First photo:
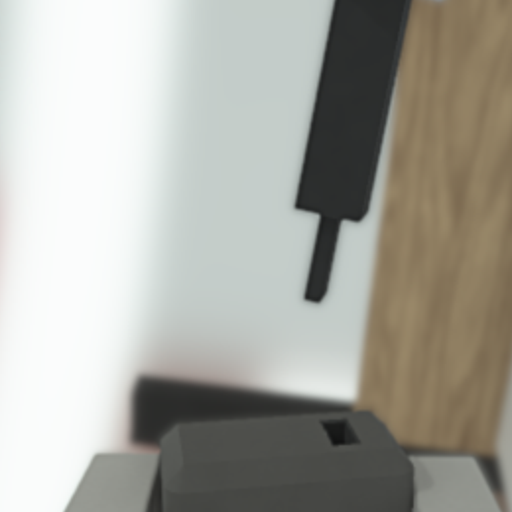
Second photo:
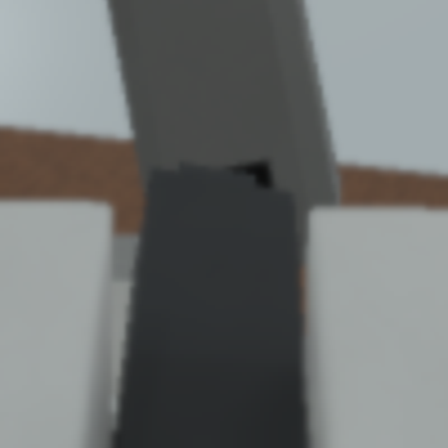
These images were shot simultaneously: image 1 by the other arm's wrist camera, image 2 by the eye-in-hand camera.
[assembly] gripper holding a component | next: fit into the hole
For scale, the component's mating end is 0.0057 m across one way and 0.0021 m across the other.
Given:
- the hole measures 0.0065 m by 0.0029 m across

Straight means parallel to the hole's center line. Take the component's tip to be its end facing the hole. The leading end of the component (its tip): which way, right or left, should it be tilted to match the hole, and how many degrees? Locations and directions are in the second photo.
Right, 2°

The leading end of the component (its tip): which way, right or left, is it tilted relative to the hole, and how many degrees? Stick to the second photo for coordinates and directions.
Left, 2°

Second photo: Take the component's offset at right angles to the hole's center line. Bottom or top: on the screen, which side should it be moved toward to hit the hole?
bottom

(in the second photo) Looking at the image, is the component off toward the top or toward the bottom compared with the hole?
It's off toward the top of the image.

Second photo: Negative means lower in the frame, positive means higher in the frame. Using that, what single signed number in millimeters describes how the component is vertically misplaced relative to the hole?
+3.1 mm

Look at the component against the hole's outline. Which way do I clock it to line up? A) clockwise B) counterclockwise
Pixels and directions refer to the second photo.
B

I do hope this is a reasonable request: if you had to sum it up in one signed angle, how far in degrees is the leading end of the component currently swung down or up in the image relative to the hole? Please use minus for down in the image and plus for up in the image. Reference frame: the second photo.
+11°
